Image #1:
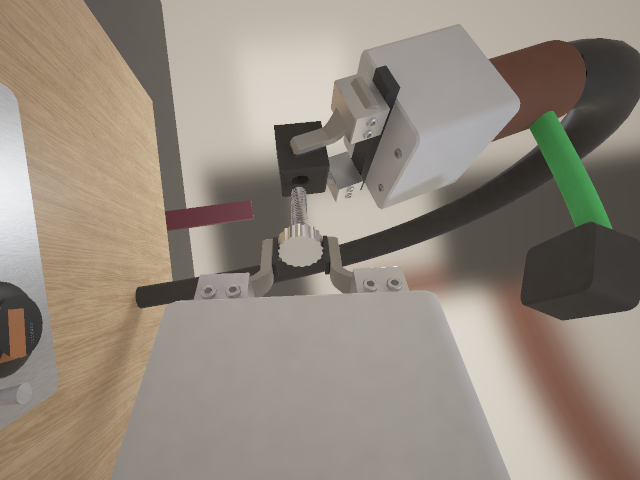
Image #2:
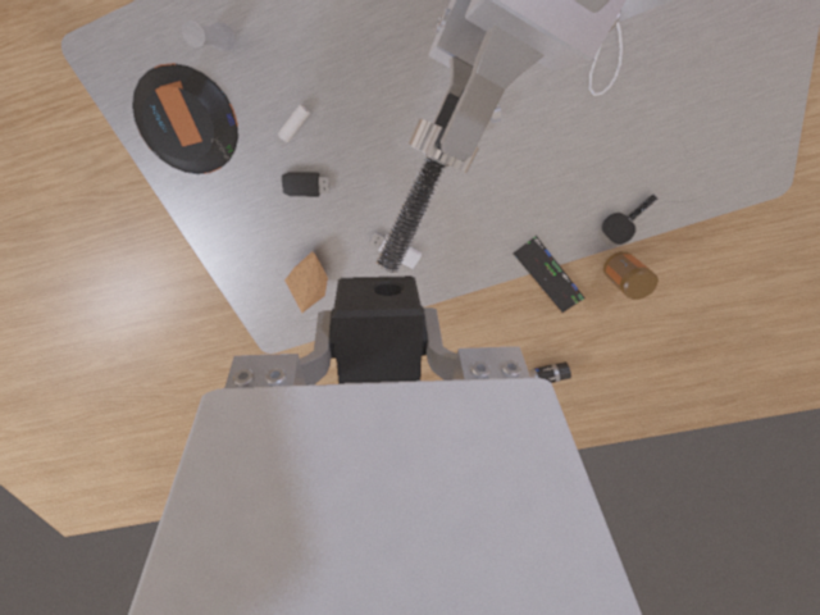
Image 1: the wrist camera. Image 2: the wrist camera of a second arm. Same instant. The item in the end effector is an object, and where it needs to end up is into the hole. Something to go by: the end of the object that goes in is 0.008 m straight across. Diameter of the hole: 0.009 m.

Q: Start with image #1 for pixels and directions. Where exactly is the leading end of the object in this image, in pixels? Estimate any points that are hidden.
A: [298, 192]
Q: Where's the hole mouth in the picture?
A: [300, 181]
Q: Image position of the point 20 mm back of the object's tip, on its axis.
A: [299, 217]
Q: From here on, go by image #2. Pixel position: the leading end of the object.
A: [386, 267]
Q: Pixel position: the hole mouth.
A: [388, 288]
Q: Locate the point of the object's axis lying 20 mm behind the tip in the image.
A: [414, 207]
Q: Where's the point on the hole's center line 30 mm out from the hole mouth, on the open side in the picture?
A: [386, 192]
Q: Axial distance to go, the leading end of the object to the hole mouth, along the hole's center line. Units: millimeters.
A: 6 mm
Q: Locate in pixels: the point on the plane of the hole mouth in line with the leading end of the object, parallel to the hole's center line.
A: [386, 285]
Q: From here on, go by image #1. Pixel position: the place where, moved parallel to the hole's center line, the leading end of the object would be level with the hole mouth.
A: [296, 181]
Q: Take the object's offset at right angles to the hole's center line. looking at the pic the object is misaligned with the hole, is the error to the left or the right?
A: to the left
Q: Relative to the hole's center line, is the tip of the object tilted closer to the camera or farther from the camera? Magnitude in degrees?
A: 26° farther
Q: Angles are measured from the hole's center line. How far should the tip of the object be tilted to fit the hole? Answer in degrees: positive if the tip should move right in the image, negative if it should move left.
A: -4°
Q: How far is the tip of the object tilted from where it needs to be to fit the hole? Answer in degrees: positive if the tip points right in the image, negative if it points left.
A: +4°
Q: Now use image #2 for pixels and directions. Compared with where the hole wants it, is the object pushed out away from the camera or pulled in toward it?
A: Pushed out
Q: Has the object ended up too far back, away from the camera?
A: Yes
